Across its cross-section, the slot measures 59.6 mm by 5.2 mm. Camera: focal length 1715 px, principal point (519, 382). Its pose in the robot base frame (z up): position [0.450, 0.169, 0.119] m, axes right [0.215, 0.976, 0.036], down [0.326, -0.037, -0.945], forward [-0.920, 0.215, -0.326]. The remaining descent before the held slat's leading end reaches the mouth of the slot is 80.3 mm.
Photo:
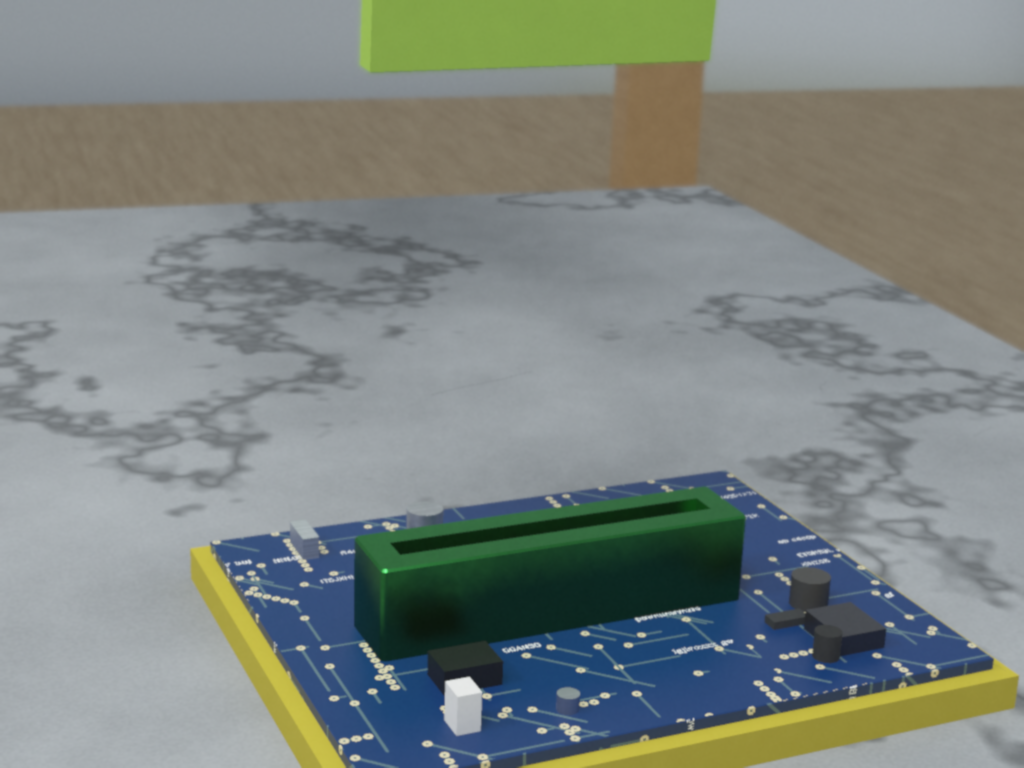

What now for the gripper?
Tilt the held slat's upper end 4.0 deg away from the viewer, pivoting on its leading end. Move the held slat 5.7 mm to the right and 1.8 mm away from the viewer. Then slide it straight in.
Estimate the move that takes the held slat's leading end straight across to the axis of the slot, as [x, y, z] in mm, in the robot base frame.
[-0.3, 6.0, 0.0]
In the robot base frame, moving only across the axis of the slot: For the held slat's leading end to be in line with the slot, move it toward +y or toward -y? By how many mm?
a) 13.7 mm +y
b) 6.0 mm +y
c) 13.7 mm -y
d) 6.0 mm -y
b
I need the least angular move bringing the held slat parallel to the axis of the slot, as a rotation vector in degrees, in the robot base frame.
[1, -4, 0]
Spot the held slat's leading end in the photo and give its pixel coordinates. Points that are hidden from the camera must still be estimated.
(541, 63)
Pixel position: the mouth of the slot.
(555, 525)
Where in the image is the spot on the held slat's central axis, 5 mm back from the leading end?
(543, 32)
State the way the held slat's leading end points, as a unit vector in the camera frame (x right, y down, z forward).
[-0.07, 0.92, 0.39]
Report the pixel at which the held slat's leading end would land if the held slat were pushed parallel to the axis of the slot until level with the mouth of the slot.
(522, 527)
